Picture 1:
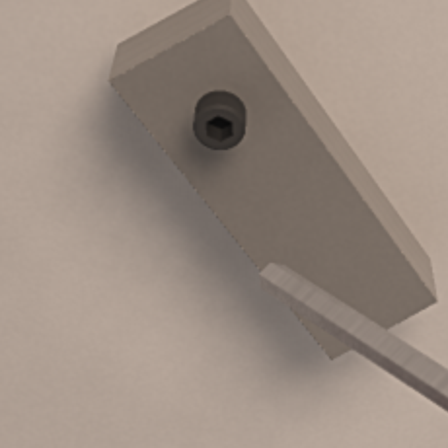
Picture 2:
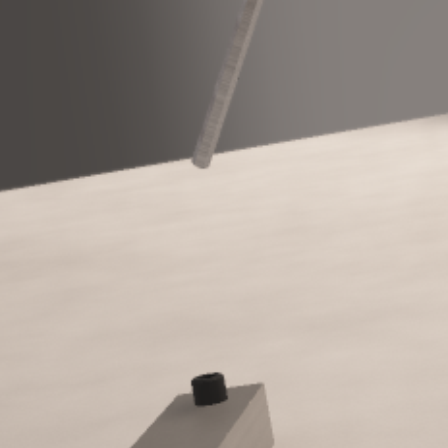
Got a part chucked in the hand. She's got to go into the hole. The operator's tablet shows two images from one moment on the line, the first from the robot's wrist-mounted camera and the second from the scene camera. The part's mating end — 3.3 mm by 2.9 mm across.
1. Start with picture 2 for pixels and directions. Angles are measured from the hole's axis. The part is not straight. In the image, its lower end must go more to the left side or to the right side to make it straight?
right

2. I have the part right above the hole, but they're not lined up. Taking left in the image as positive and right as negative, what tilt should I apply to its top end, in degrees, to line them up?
23.9°

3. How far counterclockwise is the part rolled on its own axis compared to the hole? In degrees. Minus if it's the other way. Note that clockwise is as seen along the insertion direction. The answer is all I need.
1.0

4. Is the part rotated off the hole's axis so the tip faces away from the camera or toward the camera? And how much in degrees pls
Away, 24.0°

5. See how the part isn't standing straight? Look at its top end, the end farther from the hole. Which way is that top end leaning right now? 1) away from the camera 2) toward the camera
2
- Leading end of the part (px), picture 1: (271, 276)
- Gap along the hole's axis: 40.7 mm
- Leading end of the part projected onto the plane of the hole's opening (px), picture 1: (272, 118)
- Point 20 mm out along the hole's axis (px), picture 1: (213, 200)

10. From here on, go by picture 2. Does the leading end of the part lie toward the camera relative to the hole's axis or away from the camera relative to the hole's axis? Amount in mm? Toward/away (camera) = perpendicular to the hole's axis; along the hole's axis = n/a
Toward, 3.5 mm
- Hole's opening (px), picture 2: (206, 376)
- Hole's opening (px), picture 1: (219, 128)
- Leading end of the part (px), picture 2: (199, 165)
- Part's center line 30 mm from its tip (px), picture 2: (246, 21)
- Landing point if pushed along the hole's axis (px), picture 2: (237, 374)

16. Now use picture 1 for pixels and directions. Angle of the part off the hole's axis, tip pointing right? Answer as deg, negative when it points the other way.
-33.1

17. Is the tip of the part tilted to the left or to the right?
The tip is tilted to the left.

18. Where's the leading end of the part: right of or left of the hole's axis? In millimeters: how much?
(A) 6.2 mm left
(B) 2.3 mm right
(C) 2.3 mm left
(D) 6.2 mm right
D
